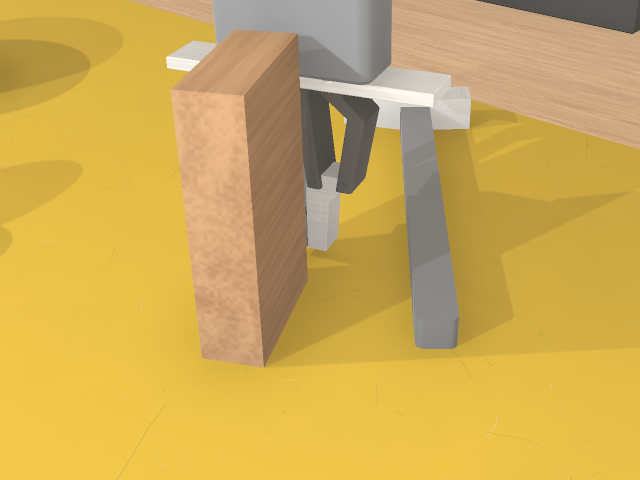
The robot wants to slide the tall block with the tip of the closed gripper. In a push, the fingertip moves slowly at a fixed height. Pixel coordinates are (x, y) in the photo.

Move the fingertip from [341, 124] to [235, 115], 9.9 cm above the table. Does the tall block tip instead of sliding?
Yes.
